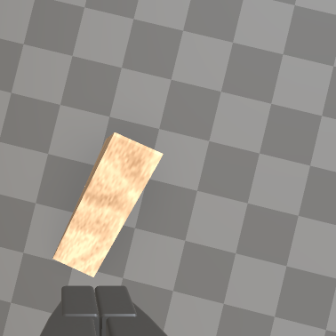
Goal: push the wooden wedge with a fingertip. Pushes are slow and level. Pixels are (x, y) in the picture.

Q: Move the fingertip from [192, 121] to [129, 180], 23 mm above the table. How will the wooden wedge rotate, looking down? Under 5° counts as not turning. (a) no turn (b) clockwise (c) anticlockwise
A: a
